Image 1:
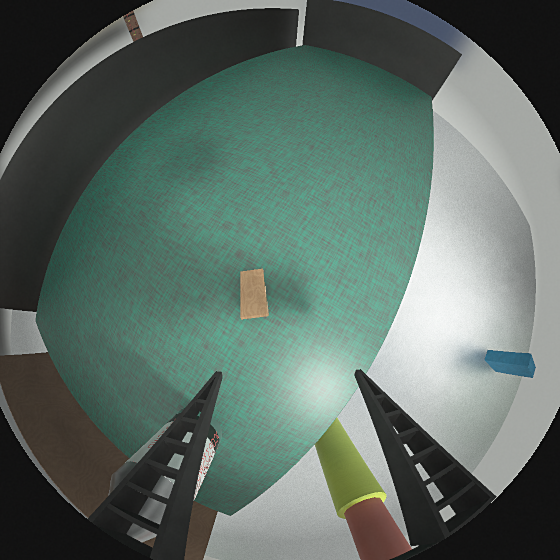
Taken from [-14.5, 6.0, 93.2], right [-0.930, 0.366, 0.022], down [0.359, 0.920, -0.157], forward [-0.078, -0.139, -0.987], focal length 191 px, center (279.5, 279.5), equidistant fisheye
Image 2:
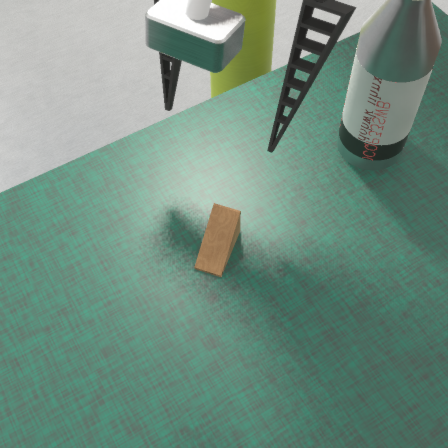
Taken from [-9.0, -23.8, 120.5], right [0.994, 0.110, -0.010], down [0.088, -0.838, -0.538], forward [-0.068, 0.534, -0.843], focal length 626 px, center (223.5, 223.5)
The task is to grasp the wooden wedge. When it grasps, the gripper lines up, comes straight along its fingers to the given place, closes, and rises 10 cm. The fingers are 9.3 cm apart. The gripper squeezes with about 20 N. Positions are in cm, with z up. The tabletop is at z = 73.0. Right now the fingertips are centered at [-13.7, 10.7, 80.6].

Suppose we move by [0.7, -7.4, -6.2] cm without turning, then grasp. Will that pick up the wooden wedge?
Yes

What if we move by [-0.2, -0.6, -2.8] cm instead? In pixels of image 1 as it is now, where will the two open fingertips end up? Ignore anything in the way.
[230, 356] and [342, 355]

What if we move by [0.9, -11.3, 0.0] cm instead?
[167, 235] and [285, 231]

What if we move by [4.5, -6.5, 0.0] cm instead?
[144, 306] and [261, 313]

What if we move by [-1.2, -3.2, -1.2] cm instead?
[224, 325] and [350, 325]

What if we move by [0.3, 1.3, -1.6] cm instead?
[231, 383] and [349, 381]

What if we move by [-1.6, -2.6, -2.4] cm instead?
[236, 329] and [351, 328]

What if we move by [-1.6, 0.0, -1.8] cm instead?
[246, 361] and [362, 357]

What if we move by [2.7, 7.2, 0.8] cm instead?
[230, 461] and [348, 457]
